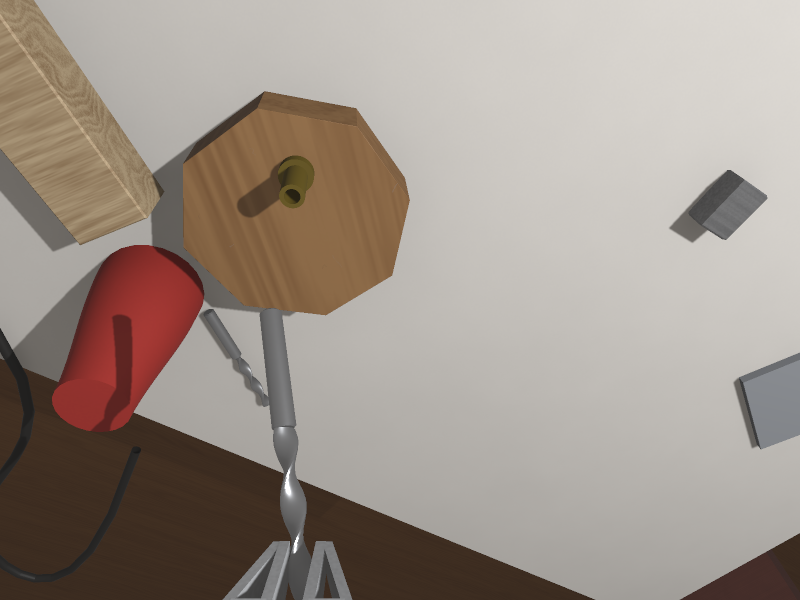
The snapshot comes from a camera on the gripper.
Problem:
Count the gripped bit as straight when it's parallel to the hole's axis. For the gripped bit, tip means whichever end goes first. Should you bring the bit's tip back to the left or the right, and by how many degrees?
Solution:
The right, 15°
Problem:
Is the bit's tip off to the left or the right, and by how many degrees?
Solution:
The left, 15°
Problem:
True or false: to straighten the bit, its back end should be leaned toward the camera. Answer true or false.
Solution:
true
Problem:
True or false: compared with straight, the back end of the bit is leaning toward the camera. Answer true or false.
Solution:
false
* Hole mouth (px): (292, 196)
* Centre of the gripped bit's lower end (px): (270, 312)
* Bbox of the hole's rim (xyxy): [283, 189, 300, 204]
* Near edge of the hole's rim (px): (293, 189)
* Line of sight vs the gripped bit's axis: 61 degrees
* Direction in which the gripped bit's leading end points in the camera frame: [-0.21, -0.85, 0.48]
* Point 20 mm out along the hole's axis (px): (286, 226)
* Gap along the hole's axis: 62 mm
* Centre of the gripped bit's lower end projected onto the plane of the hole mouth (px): (292, 196)
